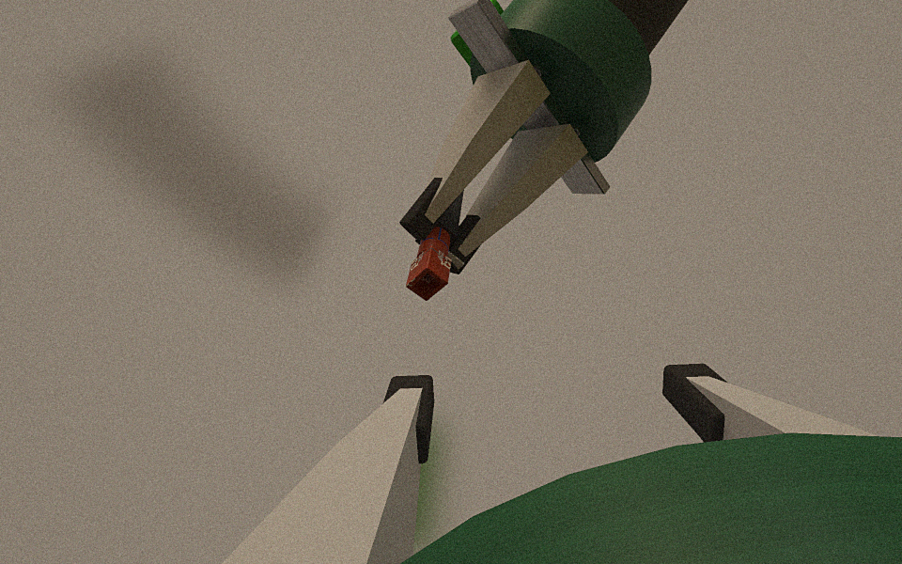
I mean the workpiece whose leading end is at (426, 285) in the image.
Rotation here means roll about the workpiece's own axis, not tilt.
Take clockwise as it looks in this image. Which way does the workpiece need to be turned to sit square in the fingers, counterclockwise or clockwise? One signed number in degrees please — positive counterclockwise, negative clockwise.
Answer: -11
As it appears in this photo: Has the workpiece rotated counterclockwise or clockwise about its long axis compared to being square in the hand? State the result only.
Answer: counterclockwise
